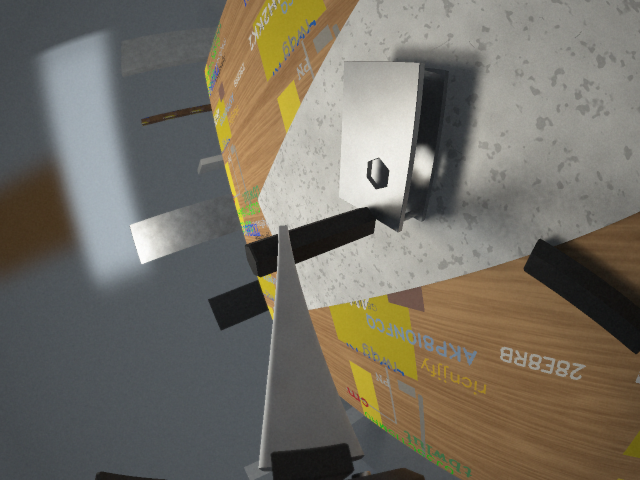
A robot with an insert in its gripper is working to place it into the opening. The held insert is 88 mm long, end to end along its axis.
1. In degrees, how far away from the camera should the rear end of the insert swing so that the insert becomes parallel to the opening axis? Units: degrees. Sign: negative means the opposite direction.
0
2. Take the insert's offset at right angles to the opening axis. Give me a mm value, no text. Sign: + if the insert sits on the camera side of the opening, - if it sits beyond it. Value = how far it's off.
-22.7
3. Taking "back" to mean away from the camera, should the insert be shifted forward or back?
forward
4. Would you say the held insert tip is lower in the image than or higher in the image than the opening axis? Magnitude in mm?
28.4 mm lower
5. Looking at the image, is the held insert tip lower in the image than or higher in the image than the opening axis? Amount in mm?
28.4 mm lower
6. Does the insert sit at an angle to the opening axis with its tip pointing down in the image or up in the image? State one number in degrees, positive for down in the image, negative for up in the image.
1
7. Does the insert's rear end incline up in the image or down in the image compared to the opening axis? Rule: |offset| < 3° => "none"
none
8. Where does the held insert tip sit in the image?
(366, 220)
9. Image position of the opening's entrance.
(377, 173)
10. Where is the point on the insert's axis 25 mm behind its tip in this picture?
(339, 229)
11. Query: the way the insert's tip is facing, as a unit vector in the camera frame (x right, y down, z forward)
[0.83, -0.30, 0.47]
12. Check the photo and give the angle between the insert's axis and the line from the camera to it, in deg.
51
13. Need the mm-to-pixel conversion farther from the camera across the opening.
1.1
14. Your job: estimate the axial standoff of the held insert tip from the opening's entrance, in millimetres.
2.0
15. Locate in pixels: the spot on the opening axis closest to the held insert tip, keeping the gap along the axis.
(375, 174)
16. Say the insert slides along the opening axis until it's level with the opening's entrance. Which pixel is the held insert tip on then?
(368, 219)
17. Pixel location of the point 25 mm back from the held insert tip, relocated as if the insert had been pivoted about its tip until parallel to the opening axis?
(339, 230)
